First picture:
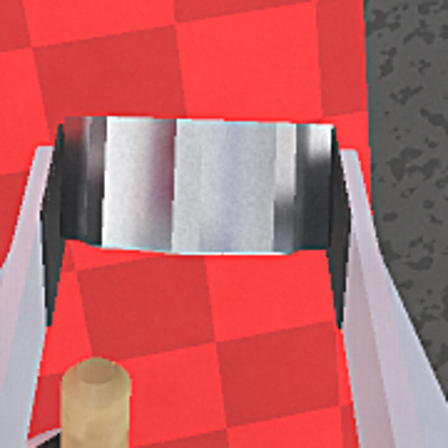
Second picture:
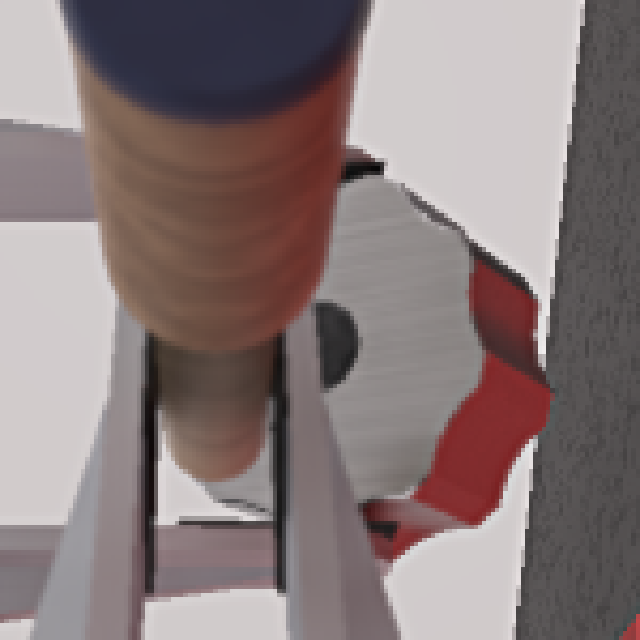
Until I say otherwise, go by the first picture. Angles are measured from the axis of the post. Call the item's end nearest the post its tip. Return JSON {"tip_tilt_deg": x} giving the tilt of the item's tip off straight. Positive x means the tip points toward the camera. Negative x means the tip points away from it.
{"tip_tilt_deg": 30.4}
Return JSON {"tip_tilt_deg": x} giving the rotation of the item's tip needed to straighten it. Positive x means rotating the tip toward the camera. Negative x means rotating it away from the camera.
{"tip_tilt_deg": -30.4}
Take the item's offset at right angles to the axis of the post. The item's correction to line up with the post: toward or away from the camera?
Toward
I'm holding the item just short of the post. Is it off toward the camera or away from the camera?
It's off away from the camera.
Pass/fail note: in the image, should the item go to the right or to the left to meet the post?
To the left
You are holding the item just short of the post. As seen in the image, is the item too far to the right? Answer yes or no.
Yes
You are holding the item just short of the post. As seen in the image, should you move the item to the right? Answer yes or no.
No
